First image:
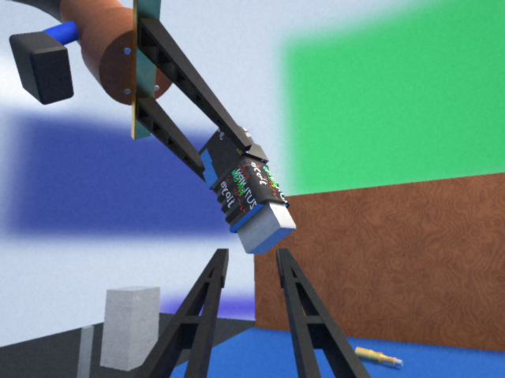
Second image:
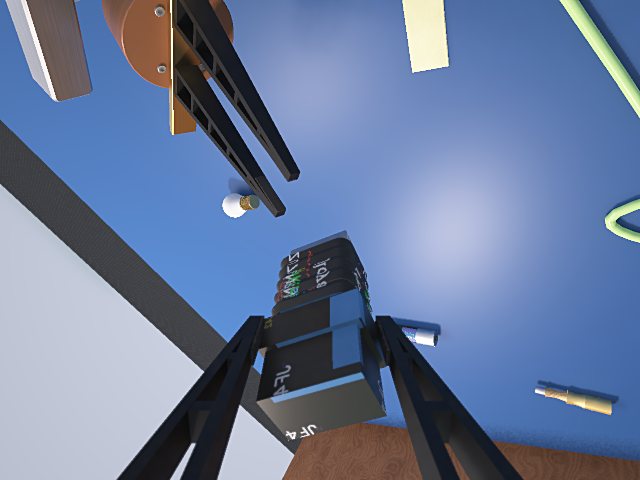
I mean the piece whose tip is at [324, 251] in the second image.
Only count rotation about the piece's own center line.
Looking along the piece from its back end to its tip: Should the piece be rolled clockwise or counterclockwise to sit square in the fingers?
clockwise
